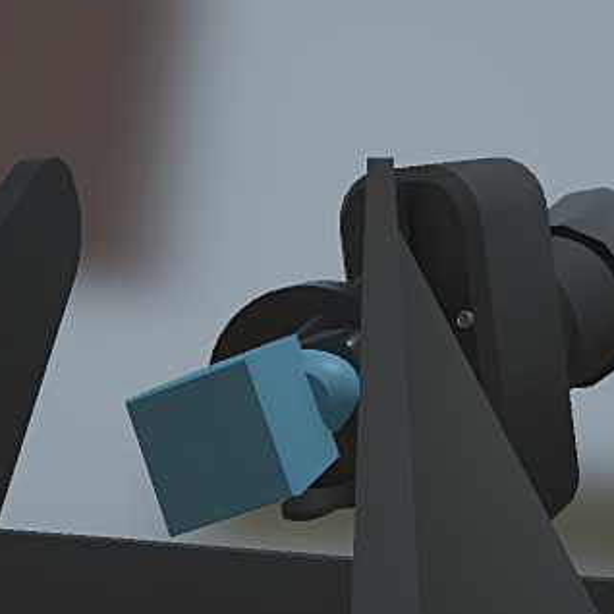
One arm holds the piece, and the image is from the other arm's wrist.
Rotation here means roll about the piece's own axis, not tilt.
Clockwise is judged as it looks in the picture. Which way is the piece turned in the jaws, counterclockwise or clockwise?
counterclockwise
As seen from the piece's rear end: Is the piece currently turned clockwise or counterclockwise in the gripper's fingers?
clockwise
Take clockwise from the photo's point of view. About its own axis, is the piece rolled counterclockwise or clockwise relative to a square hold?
counterclockwise
